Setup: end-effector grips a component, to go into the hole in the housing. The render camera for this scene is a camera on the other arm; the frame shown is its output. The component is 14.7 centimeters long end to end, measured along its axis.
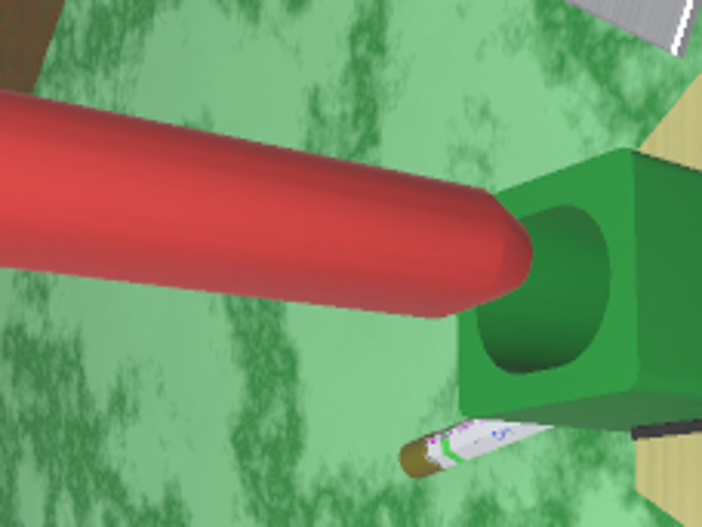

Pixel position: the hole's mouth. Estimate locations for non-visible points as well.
[539, 291]
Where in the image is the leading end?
[503, 262]
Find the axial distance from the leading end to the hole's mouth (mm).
4.9
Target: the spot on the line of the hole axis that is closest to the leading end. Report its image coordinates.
[486, 281]
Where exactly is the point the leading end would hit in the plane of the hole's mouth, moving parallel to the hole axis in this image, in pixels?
[556, 272]
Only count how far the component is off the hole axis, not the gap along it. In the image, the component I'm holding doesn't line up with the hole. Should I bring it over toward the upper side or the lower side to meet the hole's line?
lower
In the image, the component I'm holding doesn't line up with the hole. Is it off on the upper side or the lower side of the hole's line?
upper
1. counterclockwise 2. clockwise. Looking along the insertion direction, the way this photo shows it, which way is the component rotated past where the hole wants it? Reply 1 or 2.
1
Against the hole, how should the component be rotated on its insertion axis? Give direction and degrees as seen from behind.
Clockwise 8°
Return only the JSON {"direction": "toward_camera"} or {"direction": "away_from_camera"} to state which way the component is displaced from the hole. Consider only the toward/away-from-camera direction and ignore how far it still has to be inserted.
{"direction": "toward_camera"}
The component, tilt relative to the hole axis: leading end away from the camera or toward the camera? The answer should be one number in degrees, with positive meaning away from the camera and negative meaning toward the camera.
-2
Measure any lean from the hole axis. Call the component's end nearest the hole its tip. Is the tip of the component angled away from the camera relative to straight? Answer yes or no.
no
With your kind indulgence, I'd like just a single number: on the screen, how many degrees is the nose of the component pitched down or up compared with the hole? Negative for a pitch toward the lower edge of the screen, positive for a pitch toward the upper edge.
+2°
